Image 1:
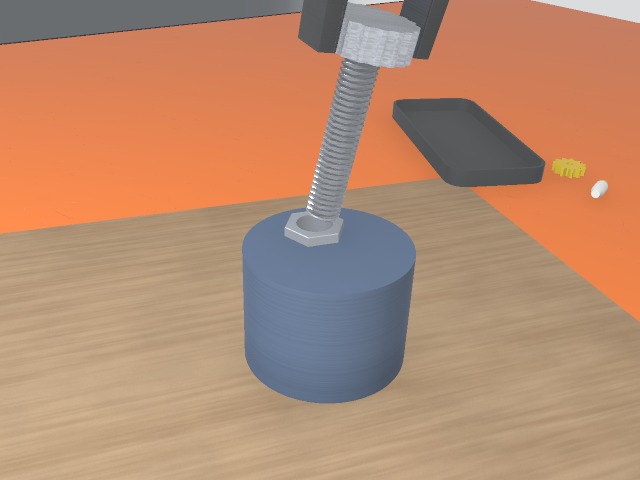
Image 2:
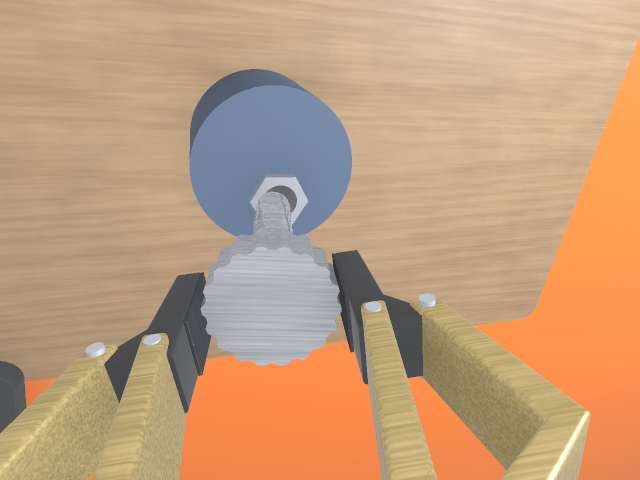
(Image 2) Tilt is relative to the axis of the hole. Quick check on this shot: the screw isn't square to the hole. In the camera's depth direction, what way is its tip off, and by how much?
Away from the camera, 8°
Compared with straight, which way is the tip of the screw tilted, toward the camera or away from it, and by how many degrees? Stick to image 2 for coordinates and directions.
Away from the camera, 8°
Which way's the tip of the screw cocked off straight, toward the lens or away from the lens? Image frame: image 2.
Away
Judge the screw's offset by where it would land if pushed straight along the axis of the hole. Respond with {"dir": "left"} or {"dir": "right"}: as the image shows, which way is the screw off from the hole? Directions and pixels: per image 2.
{"dir": "left"}
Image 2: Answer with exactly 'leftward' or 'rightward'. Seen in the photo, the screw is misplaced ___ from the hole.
leftward
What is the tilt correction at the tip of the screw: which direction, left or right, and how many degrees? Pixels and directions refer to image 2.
Left, 7°
